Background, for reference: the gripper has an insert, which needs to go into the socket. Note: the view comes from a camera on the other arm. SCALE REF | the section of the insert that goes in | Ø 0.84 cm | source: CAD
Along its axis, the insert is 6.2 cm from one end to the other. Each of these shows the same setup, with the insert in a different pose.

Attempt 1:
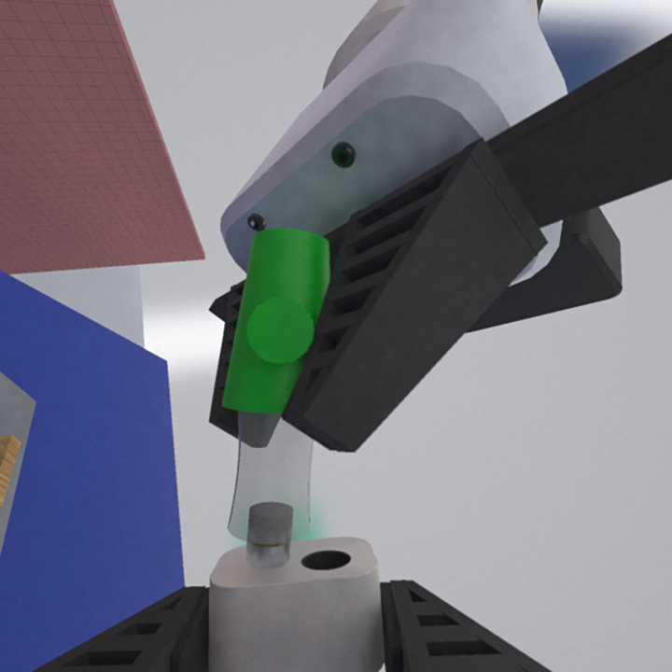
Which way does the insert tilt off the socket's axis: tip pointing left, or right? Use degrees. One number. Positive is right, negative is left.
-6

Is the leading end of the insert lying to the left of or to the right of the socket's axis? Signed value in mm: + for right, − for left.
-11.1

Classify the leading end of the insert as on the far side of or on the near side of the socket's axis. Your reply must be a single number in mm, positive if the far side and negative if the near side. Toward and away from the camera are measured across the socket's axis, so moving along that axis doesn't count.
-1.6

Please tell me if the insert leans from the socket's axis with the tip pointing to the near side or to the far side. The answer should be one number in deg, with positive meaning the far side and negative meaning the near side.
6

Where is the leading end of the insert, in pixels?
(267, 558)

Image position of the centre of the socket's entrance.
(326, 559)

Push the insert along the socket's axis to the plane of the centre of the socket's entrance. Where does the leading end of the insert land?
(267, 568)

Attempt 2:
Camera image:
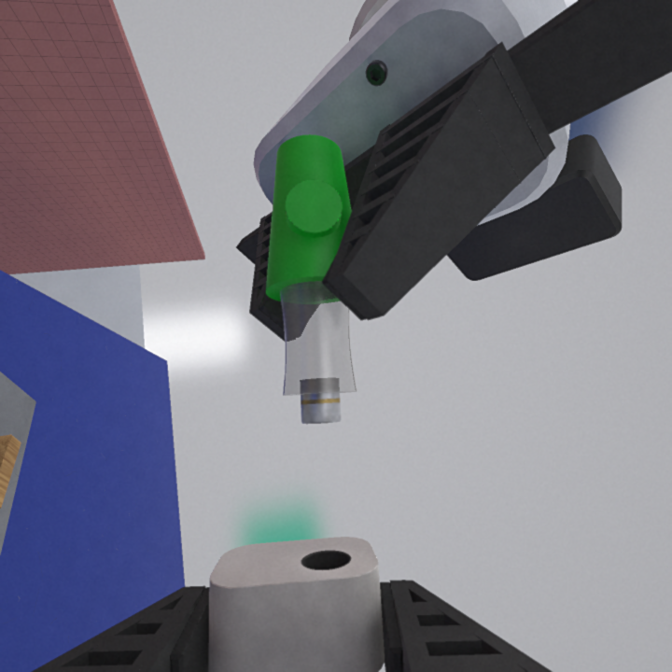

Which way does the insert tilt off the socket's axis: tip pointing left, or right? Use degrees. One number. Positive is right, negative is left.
0

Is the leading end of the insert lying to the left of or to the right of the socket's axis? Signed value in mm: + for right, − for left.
0.2

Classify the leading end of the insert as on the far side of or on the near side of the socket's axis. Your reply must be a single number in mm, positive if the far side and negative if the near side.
0.2

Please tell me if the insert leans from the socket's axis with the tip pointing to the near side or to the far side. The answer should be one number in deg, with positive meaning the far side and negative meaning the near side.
0

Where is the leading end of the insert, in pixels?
(321, 422)

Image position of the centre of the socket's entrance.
(326, 559)

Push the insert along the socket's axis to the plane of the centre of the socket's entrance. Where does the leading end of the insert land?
(327, 559)

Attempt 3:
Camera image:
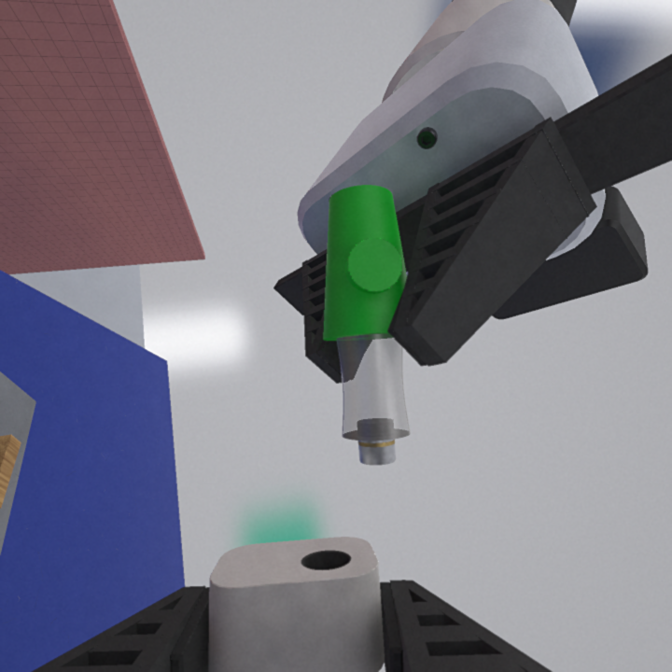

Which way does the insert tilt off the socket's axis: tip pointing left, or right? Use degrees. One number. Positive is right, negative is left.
0

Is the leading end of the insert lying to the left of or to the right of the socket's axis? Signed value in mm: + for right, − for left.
12.0

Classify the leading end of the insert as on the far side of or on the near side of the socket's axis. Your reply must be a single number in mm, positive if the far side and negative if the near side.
9.6

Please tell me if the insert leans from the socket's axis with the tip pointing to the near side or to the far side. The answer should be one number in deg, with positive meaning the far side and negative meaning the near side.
5

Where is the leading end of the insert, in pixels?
(377, 460)

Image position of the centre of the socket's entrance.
(326, 559)

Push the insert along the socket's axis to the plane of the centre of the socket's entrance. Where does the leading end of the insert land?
(383, 539)

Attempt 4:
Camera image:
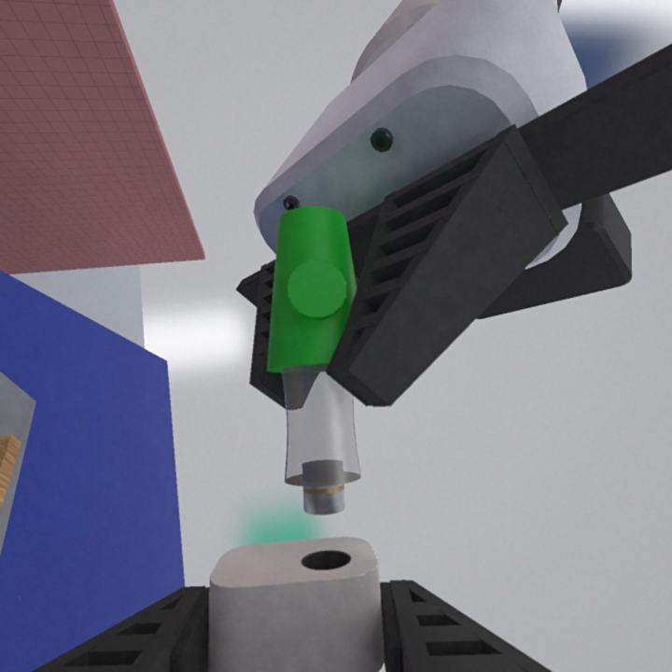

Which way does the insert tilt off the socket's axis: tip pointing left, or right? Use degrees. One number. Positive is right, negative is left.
0

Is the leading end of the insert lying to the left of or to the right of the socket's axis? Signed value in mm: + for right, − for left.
0.1

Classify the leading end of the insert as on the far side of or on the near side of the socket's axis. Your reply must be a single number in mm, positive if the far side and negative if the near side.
0.1

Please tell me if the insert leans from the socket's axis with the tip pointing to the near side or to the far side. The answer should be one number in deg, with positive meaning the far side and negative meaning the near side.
0

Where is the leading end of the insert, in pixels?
(324, 509)

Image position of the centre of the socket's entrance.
(326, 559)

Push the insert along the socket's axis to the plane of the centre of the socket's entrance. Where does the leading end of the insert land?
(326, 559)

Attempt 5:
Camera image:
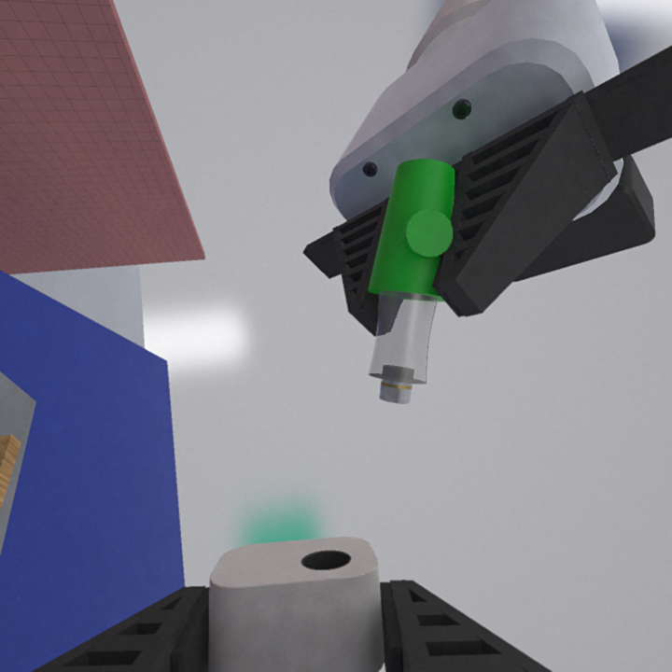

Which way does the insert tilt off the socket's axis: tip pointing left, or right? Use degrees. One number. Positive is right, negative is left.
-11

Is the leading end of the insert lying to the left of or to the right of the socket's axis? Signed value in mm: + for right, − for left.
17.6

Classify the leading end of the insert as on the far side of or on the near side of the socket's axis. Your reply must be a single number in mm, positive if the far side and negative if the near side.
23.7

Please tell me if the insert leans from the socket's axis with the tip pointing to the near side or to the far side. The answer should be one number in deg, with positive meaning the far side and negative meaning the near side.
10

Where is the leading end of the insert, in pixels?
(394, 400)

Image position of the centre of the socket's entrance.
(326, 559)

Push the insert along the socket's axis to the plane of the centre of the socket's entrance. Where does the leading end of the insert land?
(403, 519)

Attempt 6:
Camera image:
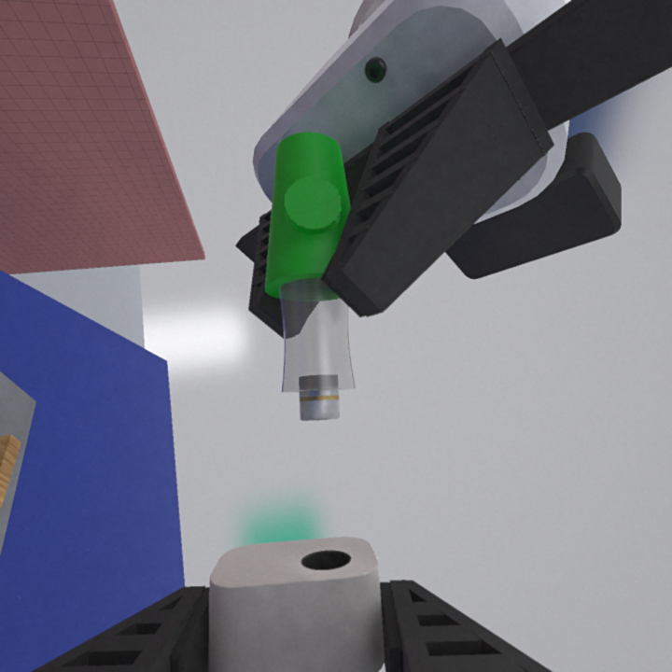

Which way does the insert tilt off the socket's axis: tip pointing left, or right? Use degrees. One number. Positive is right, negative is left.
0

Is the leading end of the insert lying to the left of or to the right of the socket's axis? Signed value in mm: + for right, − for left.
0.0

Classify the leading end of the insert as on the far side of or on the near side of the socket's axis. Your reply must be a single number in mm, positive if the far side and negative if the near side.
0.0

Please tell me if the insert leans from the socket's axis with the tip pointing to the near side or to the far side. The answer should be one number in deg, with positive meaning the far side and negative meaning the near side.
0

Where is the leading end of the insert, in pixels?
(320, 419)

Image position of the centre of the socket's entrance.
(326, 559)

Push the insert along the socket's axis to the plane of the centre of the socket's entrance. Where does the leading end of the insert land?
(326, 559)

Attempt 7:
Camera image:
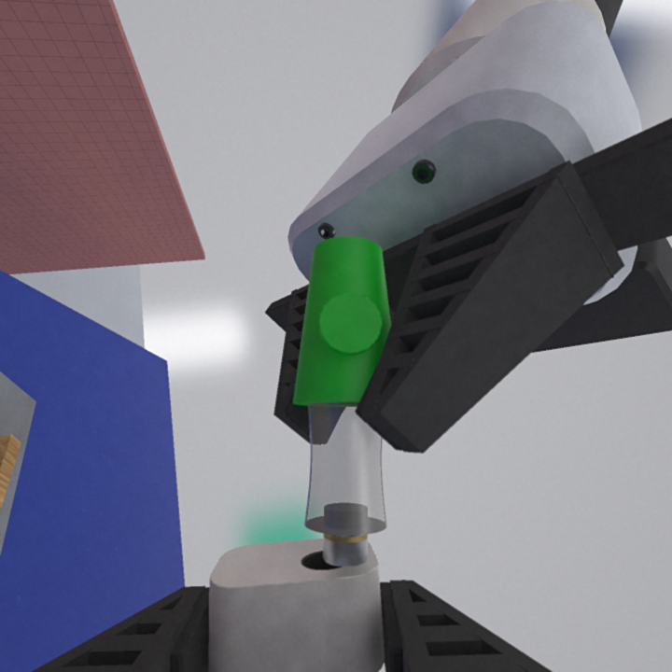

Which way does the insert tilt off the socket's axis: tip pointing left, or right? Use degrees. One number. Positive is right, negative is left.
-4

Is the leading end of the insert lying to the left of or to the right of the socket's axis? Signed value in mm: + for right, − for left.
3.7

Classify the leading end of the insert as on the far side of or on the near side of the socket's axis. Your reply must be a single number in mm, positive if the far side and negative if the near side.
-4.1

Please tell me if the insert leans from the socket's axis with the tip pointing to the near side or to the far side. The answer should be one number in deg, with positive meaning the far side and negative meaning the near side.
-3

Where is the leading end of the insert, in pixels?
(345, 558)

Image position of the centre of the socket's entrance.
(326, 559)

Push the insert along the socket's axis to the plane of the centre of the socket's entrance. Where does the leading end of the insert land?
(345, 567)

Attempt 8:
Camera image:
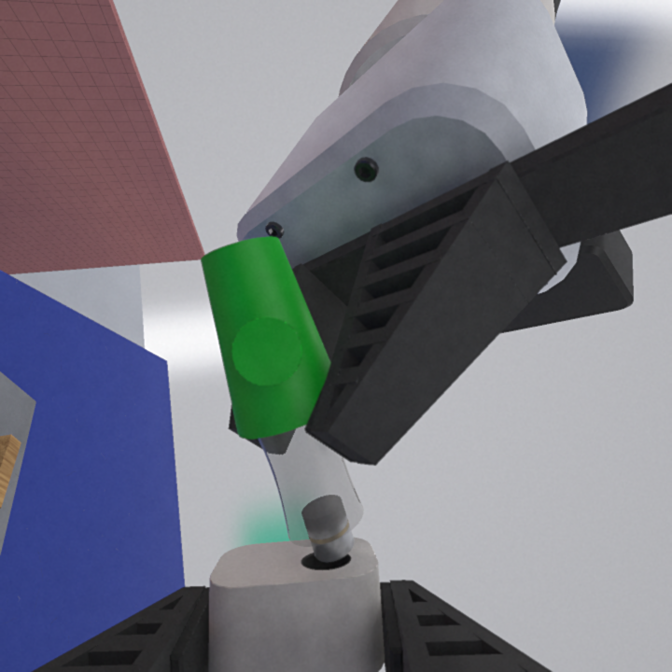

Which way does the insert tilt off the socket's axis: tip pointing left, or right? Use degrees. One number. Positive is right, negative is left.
15

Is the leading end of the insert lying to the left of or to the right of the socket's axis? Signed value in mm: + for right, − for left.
1.8

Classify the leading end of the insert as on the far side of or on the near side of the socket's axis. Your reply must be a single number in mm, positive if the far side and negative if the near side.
1.5

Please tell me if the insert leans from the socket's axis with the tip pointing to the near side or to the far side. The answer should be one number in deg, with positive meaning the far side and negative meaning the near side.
13

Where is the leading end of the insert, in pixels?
(334, 548)

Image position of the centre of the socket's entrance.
(326, 559)

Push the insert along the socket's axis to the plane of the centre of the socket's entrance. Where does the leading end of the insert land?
(335, 556)
